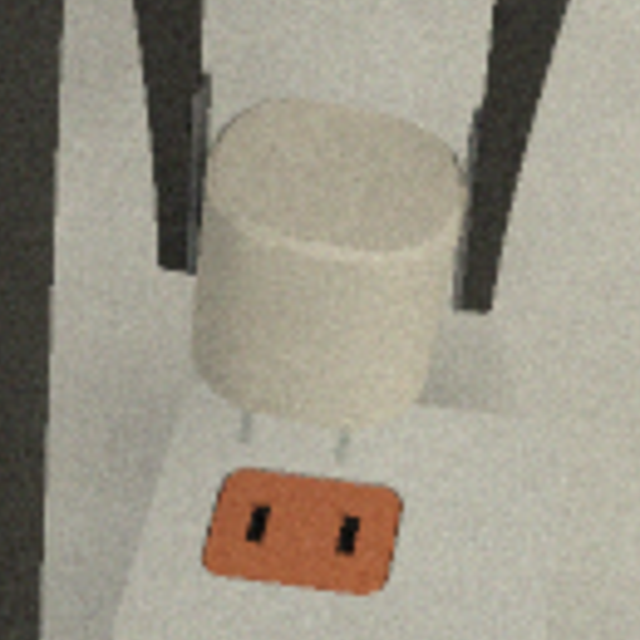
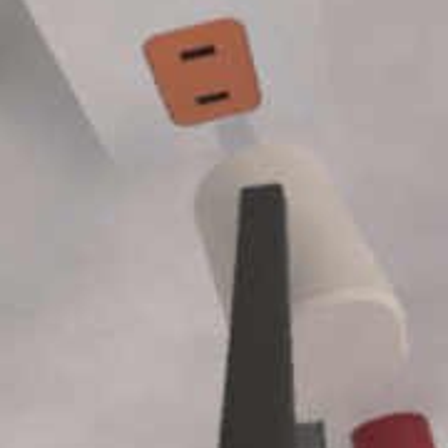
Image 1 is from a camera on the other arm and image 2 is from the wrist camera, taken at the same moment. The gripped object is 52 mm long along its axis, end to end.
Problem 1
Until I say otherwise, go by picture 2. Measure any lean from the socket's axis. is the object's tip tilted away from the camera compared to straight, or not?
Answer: yes

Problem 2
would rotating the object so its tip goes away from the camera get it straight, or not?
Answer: no

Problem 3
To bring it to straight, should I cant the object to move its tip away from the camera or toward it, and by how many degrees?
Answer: Tip toward the camera, 8°

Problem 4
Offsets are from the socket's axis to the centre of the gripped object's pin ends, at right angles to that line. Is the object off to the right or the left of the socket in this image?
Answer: The right

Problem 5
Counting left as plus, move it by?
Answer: 4.0 mm

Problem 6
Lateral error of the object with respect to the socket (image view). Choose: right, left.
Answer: Right

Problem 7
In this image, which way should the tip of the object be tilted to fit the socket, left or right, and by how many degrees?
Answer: Right, 8 degrees
